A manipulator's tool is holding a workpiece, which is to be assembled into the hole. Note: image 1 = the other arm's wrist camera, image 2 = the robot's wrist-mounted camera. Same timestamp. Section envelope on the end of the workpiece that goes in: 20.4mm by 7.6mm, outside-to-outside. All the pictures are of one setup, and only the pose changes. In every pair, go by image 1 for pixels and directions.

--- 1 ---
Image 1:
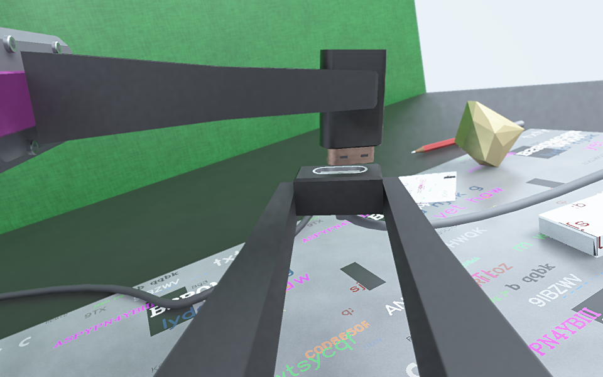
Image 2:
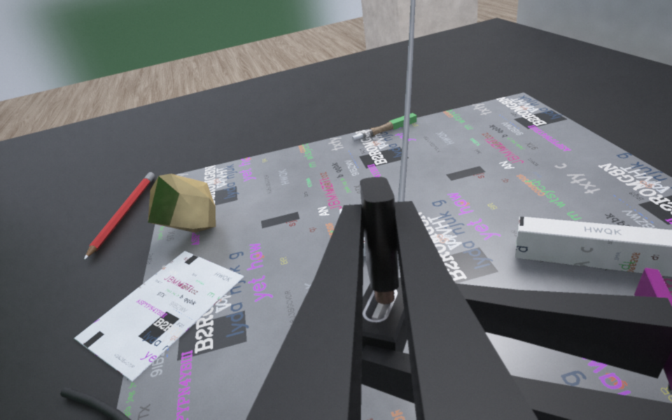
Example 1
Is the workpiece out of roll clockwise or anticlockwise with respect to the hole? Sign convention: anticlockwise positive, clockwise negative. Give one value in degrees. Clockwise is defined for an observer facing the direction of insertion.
24

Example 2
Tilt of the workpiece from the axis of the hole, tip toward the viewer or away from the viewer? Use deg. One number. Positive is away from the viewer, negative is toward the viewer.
-2

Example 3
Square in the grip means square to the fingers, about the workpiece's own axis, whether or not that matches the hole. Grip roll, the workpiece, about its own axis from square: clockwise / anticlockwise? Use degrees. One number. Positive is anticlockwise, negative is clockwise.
6
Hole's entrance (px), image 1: [339, 169]
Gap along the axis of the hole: 3 mm

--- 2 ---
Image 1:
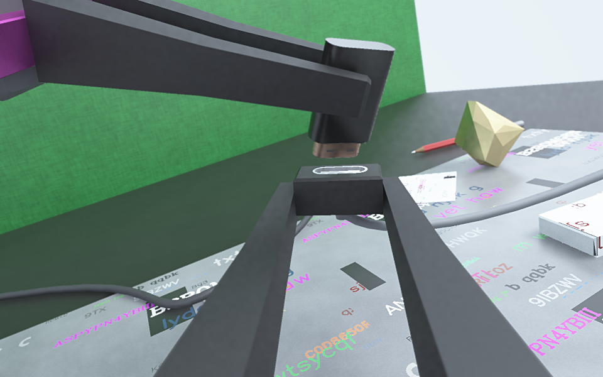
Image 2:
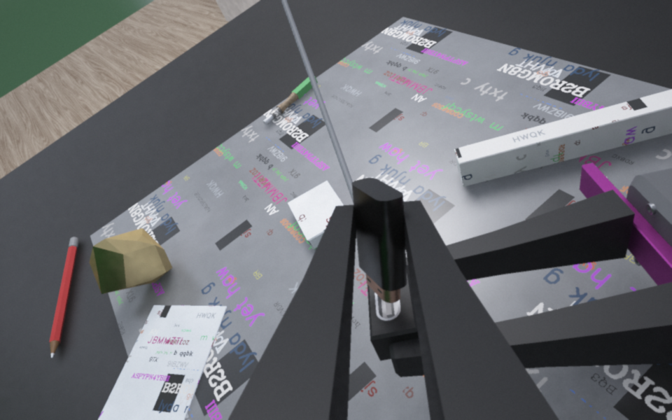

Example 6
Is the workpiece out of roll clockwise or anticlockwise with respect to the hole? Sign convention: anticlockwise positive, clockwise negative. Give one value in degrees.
28

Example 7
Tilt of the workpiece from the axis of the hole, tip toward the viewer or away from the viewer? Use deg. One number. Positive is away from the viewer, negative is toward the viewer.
14

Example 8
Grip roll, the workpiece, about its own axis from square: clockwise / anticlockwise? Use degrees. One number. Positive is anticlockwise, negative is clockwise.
28
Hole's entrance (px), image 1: [339, 169]
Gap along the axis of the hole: 7 mm

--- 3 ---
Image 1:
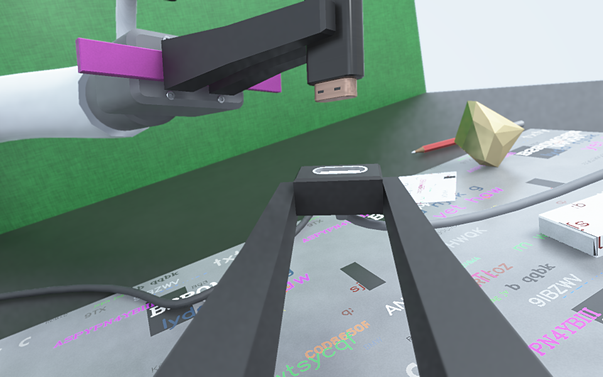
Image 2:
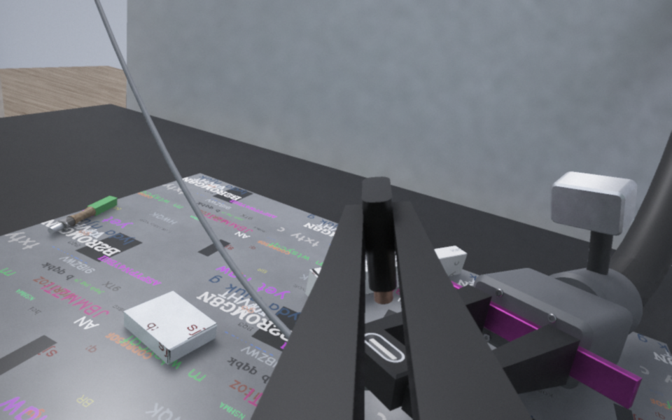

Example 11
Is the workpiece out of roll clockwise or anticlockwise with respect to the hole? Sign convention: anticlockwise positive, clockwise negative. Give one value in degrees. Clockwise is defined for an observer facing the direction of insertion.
-38

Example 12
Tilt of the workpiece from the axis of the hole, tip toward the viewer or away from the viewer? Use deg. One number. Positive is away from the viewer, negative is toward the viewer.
-14

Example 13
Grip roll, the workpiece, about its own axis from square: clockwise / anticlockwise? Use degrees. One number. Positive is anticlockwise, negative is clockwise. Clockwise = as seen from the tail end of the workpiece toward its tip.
0
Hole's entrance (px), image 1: [339, 169]
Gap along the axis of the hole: 29 mm
